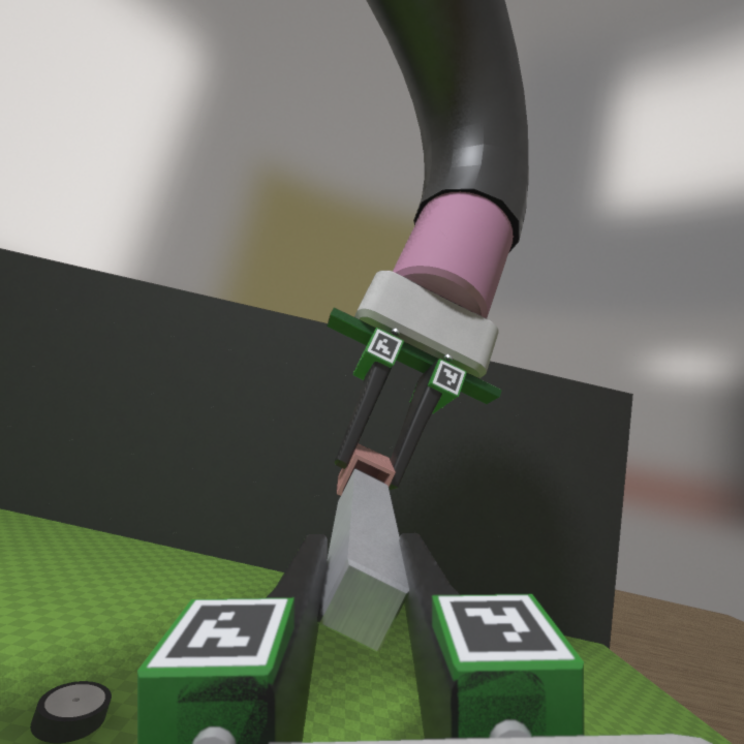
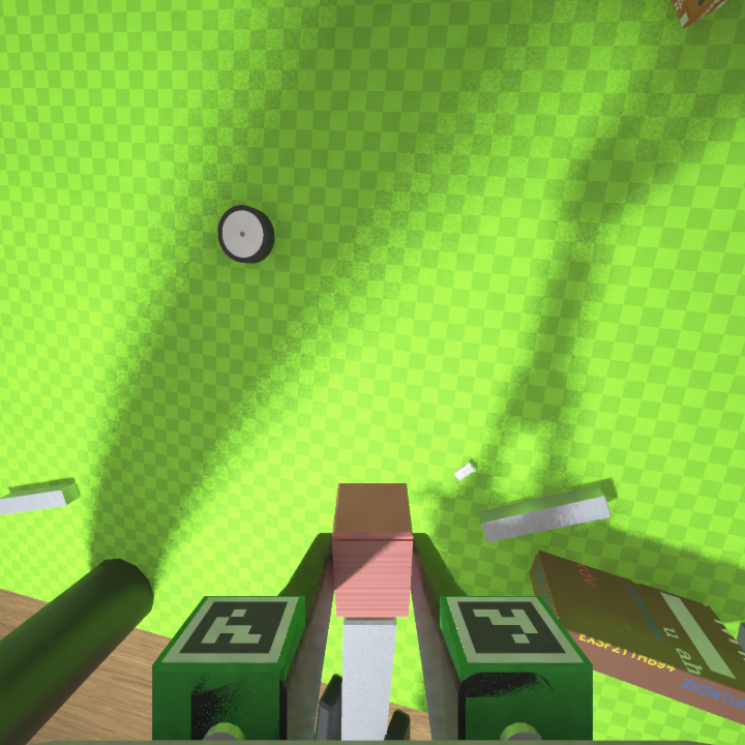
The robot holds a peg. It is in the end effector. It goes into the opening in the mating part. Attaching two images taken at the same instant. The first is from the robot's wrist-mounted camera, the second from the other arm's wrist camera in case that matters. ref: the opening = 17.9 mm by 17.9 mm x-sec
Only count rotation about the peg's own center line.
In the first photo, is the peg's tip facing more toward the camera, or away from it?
Away
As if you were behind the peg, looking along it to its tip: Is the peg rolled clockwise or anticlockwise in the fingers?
Clockwise
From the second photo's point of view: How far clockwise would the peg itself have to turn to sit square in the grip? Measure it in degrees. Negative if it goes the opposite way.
27
